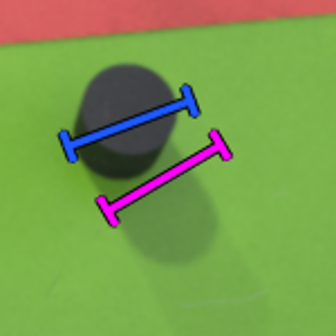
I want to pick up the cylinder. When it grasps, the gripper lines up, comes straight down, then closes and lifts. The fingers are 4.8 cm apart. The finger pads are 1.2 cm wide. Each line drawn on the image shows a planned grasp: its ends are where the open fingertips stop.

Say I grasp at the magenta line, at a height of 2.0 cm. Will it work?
No
